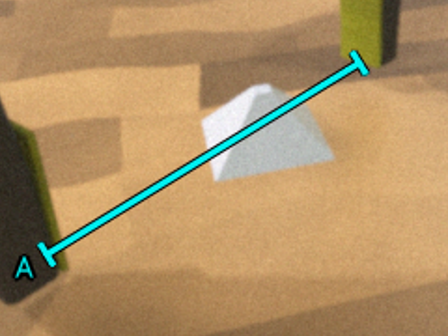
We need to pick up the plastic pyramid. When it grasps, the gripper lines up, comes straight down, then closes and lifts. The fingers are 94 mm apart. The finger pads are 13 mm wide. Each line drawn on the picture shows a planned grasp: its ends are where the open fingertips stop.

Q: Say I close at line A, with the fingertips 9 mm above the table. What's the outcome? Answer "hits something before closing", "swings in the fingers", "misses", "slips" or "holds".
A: slips
